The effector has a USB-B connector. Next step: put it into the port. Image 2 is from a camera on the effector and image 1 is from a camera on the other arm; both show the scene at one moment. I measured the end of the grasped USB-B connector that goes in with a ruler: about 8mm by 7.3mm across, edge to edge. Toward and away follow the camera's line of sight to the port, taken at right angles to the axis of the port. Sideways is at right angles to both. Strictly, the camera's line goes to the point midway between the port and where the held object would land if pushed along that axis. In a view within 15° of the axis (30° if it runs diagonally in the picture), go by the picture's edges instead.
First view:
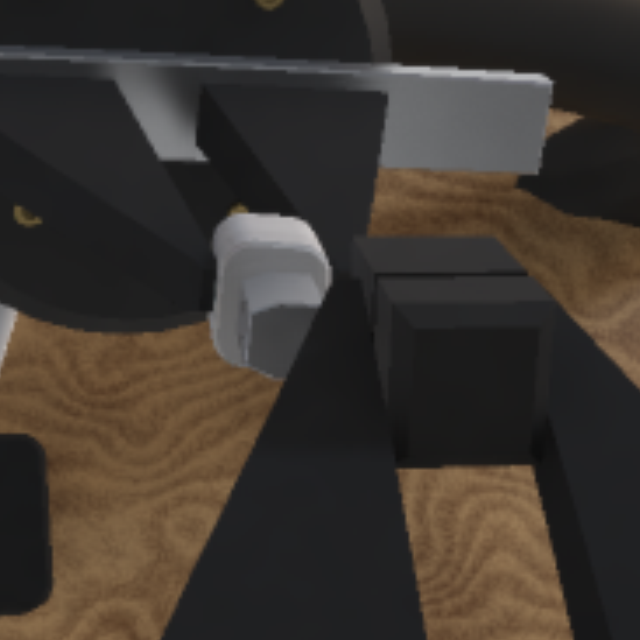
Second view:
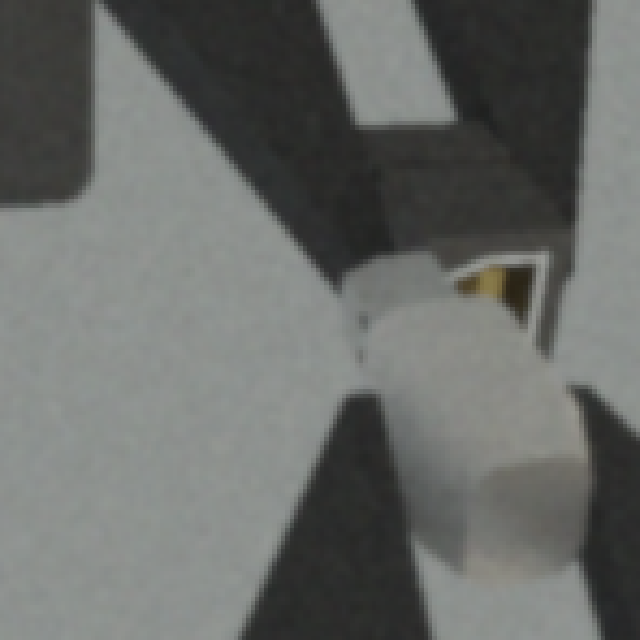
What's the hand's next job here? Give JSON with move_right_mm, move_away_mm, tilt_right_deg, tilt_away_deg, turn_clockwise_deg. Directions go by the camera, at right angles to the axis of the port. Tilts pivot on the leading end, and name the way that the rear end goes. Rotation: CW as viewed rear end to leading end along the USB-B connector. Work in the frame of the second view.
{"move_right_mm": 7.0, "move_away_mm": 11.3, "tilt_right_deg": 0, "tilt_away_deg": 0, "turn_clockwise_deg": 5}

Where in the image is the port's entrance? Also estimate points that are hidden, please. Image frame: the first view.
(420, 309)

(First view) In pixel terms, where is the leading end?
(283, 341)

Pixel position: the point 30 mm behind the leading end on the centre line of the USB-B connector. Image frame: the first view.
(257, 264)

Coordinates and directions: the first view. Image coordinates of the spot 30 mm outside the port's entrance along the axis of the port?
(371, 235)

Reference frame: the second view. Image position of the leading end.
(383, 298)

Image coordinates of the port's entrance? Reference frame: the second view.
(490, 307)

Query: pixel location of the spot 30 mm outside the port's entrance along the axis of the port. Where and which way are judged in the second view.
(634, 507)

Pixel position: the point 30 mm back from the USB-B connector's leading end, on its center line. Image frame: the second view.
(521, 513)

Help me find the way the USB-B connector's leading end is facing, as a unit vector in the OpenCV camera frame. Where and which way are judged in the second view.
[-0.18, -0.50, 0.85]

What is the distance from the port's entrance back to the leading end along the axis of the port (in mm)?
5.4 mm

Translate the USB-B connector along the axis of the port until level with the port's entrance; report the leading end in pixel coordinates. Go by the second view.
(362, 266)

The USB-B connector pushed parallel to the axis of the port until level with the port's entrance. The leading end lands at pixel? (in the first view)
(289, 358)

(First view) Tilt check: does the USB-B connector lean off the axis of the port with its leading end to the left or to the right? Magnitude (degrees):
0 degrees
